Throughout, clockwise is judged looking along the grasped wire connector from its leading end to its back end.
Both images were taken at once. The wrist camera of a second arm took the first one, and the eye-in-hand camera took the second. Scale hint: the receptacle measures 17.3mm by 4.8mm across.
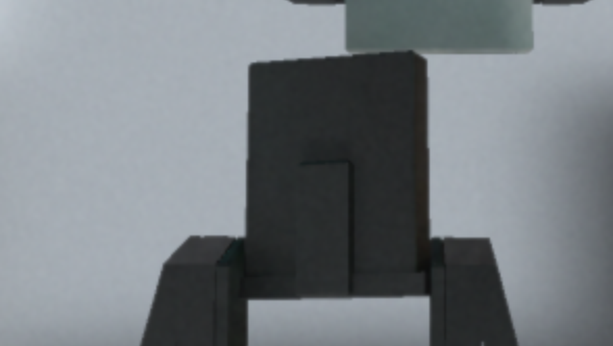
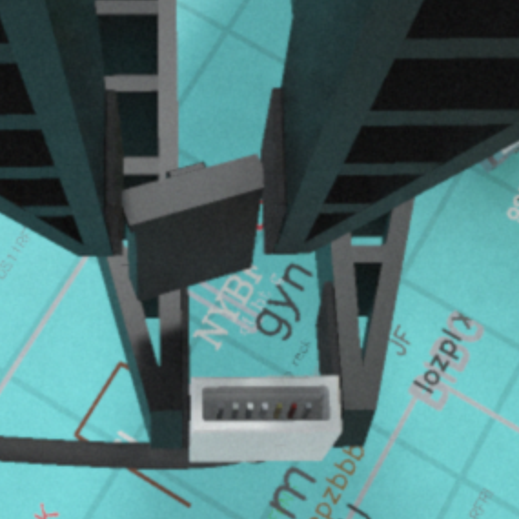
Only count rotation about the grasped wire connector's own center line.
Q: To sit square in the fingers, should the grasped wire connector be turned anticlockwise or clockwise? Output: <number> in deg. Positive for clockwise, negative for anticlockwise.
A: -18
